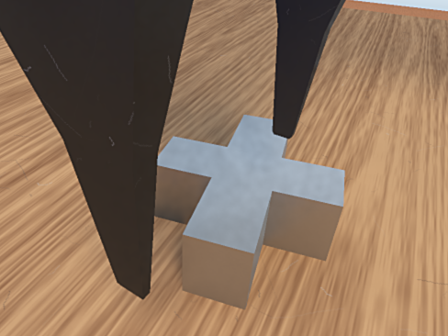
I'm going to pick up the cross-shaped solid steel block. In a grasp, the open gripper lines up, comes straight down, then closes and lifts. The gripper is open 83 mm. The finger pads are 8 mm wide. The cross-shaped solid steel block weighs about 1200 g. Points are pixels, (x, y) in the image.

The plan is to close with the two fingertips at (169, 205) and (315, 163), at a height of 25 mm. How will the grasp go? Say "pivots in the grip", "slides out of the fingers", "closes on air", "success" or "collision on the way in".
success
